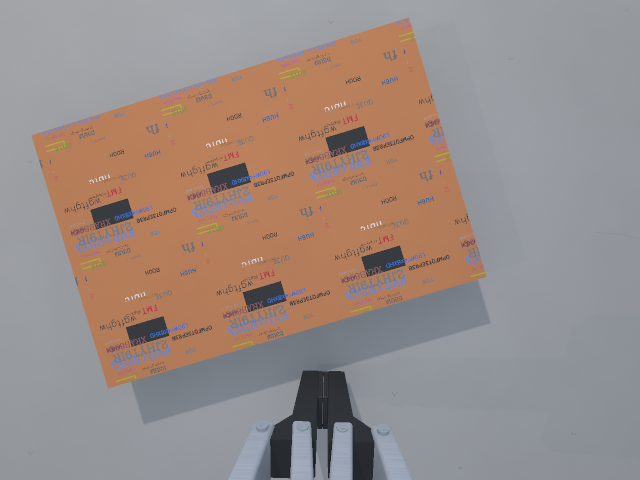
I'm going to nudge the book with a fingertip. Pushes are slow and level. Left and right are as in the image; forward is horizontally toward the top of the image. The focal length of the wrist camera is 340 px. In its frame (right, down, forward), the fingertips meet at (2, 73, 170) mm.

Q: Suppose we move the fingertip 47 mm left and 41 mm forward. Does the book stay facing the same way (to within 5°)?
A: No

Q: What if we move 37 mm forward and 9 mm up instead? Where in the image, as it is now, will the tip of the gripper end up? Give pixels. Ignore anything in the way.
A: (323, 315)

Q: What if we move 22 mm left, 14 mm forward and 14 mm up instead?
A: (274, 368)

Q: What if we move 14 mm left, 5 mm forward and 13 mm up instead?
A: (293, 386)

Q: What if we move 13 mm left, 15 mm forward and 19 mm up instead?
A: (293, 370)

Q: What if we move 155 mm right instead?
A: (638, 388)

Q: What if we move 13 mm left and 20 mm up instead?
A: (294, 404)
